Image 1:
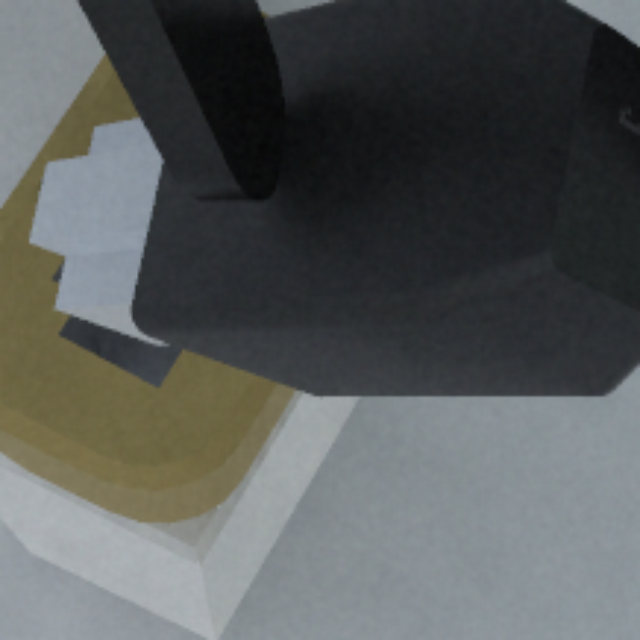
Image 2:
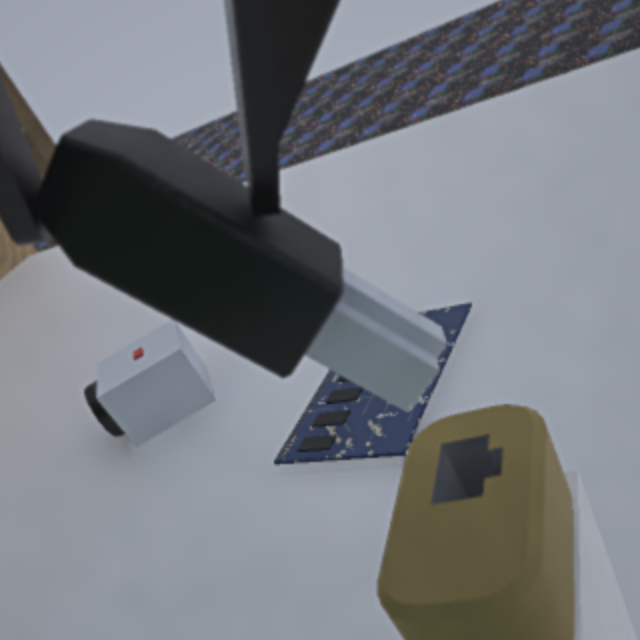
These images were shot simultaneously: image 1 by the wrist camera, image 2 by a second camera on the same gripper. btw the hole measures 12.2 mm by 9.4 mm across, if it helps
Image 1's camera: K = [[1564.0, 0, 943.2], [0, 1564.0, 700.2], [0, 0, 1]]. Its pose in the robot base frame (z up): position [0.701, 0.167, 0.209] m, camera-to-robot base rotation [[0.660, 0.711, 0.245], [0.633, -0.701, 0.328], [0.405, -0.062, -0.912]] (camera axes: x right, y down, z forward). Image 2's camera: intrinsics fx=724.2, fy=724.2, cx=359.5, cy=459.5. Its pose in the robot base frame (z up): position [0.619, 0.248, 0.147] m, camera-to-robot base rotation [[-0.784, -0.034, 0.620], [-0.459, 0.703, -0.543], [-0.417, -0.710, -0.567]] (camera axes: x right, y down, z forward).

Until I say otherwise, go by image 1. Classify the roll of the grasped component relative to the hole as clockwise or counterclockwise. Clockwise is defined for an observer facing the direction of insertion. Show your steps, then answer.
Across its lower end, its midline runs from (105, 327) to (144, 150)
Matched to the hole, that would run from (78, 313) to (170, 167)
So it's rolled about 18° counterclockwise
So: Counterclockwise
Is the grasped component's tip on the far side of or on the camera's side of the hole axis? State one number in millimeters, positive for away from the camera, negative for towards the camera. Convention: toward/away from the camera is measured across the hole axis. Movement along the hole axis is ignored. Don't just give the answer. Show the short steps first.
Image 1: lower end at (125, 239), hole at (153, 291)
Image 2: lower end at (419, 370), hole at (460, 468)
Let g be the gap along the axis, d the offset away from image 1's camera, and s the offset to the right in image 1
s ≈ -1.0 mm
In image 1 it looks 3.3 mm out along the axis: 0.29 g + 0.96 d + 0.01 s = 3.3
In image 2 it looks 13.2 mm out along the axis: 0.78 g - 0.6 d - 0.17 s = 13.2
Solving: g = 15.7 mm, d = -1.3 mm
So: -1.3
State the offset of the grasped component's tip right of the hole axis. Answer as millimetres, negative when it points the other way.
-1.0
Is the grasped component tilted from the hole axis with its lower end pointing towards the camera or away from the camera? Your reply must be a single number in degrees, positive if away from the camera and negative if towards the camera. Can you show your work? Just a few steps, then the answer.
Lower end at (125, 239)
30 mm back along its center line: (424, 205)
If it were straight, that would be at (77, 21)
The difference has a component of 156.0 px towards the camera
At about 20.62 px/mm, that's 156.0 / 20.62 = 7.6 mm
Its back end leans asin(7.6 / 30) = 15° that way, so its lower end points away from the camera
So: +15
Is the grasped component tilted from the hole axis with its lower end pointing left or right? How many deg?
Left, 29°
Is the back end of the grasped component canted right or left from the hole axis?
Right
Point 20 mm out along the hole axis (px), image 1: (134, 192)
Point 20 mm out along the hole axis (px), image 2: (404, 351)
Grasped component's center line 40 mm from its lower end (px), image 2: (116, 194)
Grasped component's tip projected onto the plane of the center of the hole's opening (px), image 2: (462, 459)
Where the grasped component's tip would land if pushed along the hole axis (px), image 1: (141, 311)
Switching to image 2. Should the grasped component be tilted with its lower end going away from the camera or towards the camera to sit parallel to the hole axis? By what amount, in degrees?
Away, 8°
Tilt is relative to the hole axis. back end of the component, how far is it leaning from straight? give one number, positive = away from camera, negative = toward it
+8°
